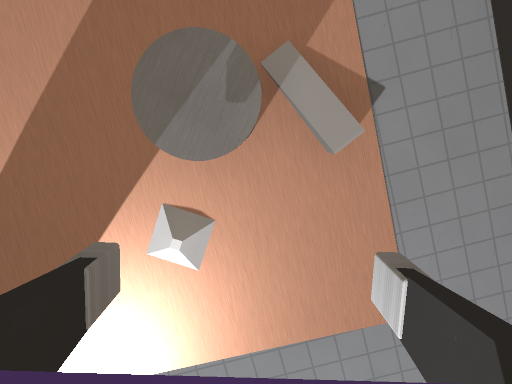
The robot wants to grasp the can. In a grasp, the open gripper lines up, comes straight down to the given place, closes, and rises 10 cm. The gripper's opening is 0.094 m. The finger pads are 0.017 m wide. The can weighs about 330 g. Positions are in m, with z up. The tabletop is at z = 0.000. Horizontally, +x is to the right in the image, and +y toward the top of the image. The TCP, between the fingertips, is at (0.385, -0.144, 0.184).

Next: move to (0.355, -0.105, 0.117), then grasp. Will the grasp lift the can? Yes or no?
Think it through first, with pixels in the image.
Open fingertips: (103, 153) and (281, 160)
Their height above the table: 0.117 m
Way in: clear.
The fingers overlap it by 0.005 m from their tips.
They meet a corner or a slope.
That's too steep for friction to hold.
Answer: No
